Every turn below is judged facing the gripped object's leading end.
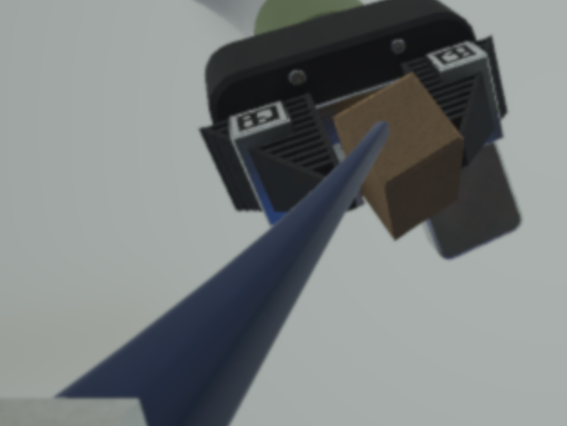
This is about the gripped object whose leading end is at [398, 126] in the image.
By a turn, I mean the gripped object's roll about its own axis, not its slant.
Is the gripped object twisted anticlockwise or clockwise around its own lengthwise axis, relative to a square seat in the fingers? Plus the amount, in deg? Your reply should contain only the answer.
12° anticlockwise
